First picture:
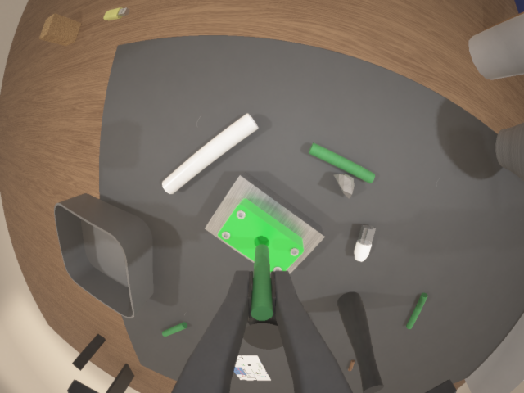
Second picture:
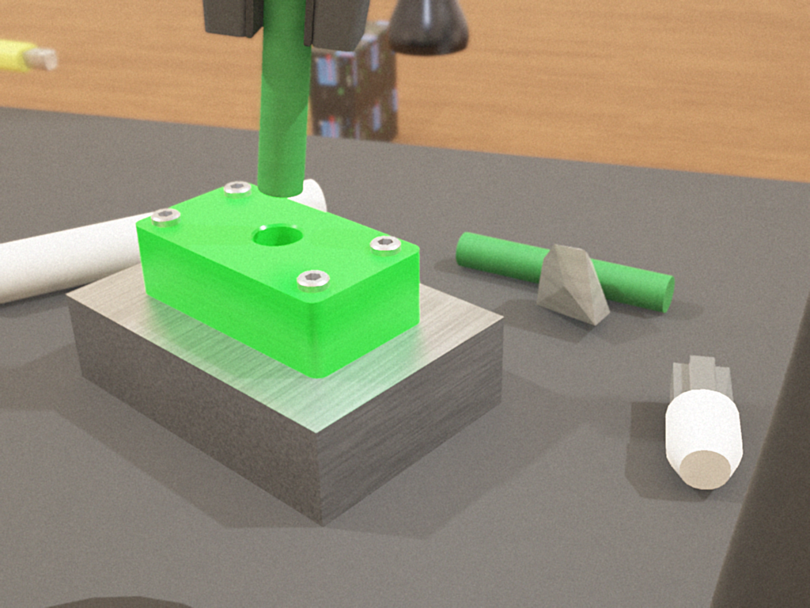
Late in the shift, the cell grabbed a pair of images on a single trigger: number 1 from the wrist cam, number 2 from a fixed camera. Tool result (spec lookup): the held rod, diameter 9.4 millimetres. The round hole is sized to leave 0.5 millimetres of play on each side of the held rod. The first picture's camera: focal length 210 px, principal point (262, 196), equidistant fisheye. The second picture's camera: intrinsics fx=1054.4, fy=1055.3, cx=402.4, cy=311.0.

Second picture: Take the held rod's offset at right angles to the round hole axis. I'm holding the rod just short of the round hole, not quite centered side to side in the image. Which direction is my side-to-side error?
Rightward.

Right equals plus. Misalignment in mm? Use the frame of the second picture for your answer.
1 mm

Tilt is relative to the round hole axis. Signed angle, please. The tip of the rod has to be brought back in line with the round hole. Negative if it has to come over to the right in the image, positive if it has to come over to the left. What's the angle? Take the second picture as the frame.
-6.8°

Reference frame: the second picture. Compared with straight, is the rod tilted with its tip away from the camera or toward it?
It's tilted with its tip away from the camera.

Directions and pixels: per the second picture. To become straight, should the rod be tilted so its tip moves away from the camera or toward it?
It should be tilted so its tip moves toward the camera.

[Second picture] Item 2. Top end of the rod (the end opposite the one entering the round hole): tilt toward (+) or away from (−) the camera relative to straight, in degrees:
1.8°
